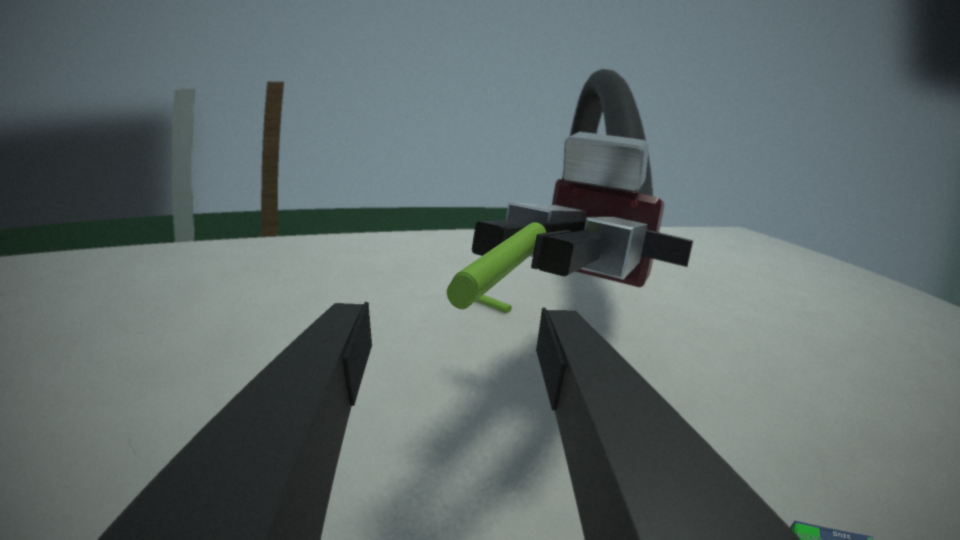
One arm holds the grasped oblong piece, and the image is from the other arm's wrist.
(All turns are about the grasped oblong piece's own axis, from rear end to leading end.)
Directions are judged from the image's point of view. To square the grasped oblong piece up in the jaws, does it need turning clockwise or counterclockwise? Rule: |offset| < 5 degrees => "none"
Counterclockwise
